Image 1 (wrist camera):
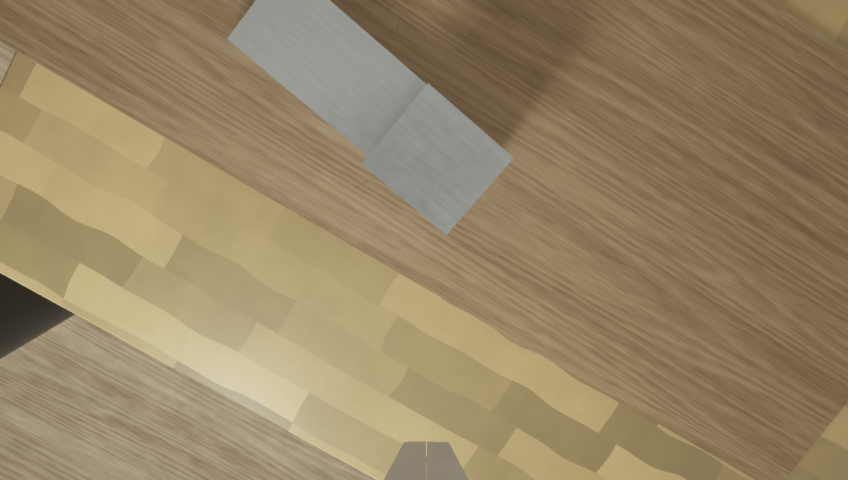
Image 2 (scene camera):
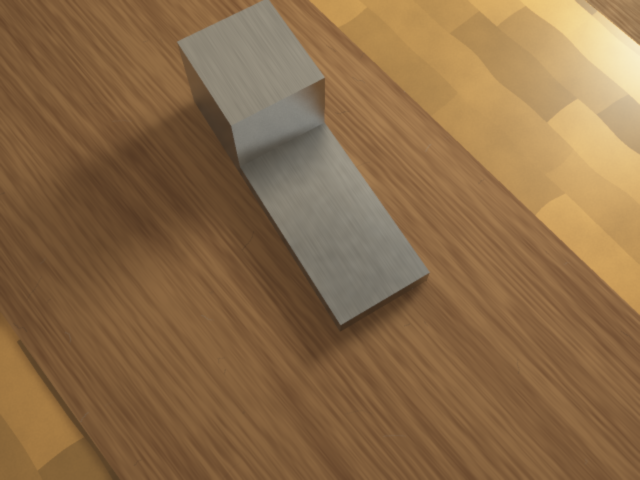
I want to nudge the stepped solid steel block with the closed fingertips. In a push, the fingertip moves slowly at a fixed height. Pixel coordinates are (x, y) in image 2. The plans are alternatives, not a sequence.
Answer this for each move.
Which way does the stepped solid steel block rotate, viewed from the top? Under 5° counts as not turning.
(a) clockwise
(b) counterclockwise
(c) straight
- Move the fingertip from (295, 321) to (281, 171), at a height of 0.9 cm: b
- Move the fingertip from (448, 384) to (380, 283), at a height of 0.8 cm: c
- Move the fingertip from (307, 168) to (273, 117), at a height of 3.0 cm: c
